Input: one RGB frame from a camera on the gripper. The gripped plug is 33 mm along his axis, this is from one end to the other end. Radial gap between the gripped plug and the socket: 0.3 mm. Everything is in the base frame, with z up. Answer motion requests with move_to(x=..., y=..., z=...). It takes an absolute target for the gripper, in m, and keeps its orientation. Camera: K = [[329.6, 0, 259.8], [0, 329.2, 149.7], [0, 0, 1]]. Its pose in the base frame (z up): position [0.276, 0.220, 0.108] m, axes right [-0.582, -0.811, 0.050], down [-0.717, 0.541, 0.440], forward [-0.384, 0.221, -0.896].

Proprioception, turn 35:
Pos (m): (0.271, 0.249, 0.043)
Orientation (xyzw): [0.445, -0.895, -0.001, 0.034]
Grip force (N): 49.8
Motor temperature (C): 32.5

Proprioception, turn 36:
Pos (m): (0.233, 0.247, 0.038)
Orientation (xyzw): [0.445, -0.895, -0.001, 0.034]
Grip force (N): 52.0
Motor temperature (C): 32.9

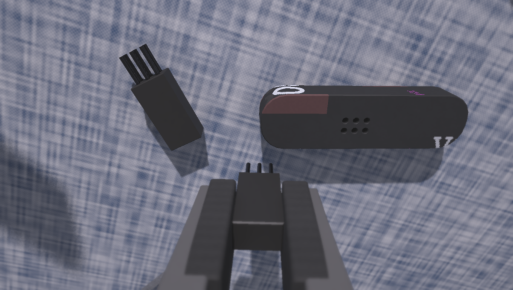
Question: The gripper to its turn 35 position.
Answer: move_to(x=0.271, y=0.249, z=0.043)

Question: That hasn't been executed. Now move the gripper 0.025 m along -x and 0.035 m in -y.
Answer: move_to(x=0.208, y=0.212, z=0.038)

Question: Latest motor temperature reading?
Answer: 32.9 C
